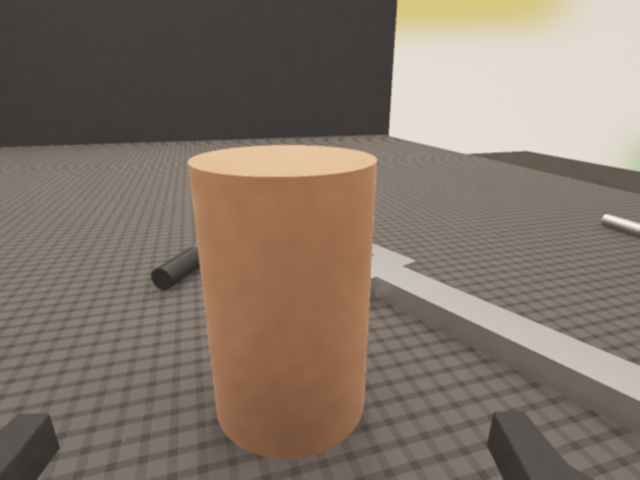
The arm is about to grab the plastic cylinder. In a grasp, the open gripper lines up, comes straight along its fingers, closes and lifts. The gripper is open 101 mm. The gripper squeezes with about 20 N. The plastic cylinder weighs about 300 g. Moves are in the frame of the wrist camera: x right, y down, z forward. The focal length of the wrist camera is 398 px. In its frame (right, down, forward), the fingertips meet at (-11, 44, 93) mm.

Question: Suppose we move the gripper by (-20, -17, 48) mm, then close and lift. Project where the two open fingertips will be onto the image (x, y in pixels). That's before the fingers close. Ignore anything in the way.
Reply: (88, 316) and (374, 315)

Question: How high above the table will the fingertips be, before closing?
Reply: 51 mm

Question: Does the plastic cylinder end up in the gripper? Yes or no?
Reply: No

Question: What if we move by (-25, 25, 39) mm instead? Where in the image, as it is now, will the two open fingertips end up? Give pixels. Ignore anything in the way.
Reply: (58, 451) and (363, 449)

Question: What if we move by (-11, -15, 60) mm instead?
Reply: (131, 317) and (395, 317)

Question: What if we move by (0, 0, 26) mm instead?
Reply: (113, 389) and (452, 387)

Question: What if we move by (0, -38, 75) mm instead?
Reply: (174, 255) and (413, 255)

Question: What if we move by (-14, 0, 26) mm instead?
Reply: (66, 389) and (406, 388)

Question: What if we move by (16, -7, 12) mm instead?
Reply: (144, 383) and (529, 381)
